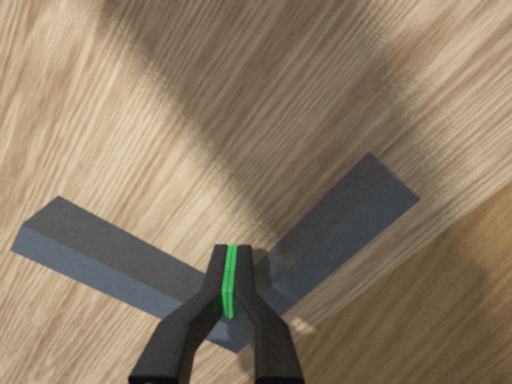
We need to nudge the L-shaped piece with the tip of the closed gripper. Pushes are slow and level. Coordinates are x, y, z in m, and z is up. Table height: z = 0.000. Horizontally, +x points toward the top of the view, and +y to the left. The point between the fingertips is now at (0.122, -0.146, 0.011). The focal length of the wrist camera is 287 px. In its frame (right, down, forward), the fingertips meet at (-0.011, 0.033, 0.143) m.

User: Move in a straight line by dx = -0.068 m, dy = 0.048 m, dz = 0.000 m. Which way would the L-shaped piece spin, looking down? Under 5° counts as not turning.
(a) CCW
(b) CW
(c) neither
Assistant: c
